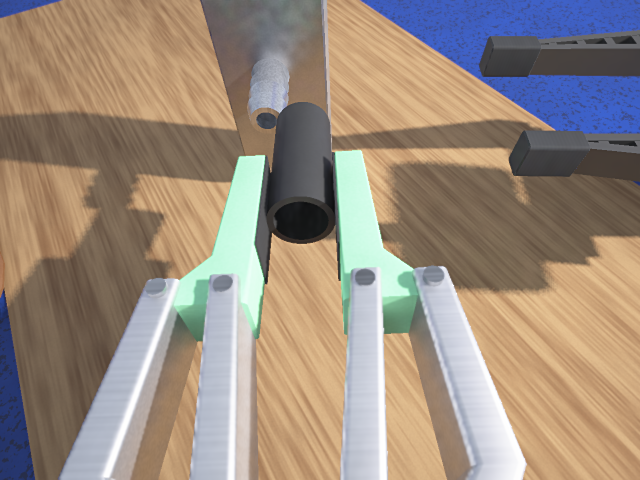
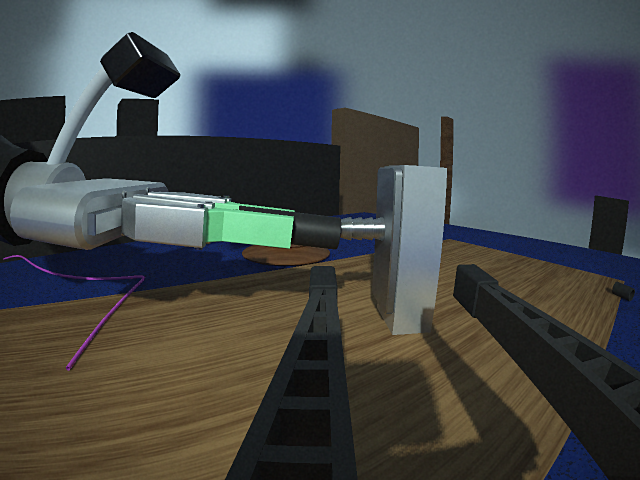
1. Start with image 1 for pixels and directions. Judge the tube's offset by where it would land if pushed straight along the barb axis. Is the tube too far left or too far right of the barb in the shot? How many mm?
Right, 13.9 mm
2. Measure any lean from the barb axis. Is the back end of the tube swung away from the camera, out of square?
No
